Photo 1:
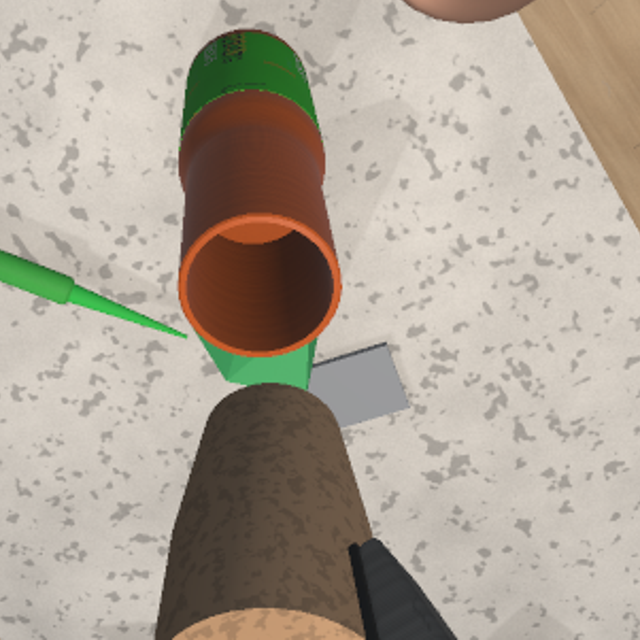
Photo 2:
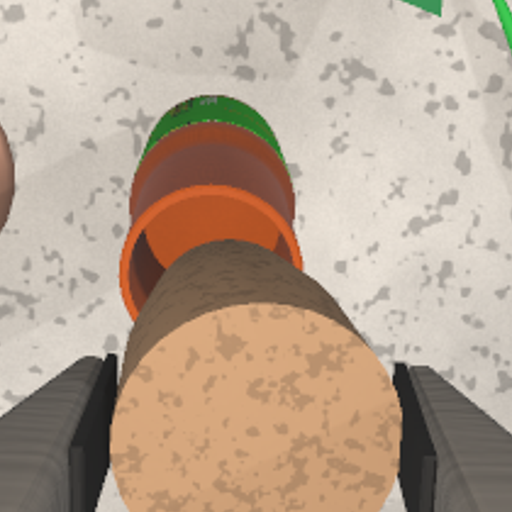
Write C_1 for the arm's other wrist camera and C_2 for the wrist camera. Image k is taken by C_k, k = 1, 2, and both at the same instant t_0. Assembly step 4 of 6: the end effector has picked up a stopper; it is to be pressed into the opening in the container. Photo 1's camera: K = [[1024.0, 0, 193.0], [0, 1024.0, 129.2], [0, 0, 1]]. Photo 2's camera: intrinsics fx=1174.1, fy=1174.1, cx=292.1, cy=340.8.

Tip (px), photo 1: (272, 439)
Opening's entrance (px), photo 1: (259, 288)
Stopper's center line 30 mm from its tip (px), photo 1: (272, 608)
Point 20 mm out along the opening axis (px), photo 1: (263, 352)
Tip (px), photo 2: (228, 316)
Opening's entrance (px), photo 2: (211, 277)
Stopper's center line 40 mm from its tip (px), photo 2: (256, 435)
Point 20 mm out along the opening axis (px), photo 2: (211, 312)
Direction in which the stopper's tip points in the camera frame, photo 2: [-0.12, -0.30, 0.95]
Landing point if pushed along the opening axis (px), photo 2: (226, 251)
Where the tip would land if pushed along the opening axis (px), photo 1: (263, 311)

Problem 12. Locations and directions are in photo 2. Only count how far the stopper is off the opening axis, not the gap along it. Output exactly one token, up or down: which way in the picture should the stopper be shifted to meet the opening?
down

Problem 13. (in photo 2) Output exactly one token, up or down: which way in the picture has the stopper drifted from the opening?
up

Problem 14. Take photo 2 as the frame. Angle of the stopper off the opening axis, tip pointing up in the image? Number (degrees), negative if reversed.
0

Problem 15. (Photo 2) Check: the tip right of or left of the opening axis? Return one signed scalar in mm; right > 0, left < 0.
2.3

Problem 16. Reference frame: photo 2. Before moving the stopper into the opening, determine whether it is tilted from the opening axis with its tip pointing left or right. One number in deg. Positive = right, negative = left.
-3

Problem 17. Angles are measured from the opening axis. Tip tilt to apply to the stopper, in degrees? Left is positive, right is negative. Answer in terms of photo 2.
-3°

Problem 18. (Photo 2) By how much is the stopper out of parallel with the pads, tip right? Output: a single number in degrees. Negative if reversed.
-6

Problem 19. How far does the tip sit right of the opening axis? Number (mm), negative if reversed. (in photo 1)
0.4
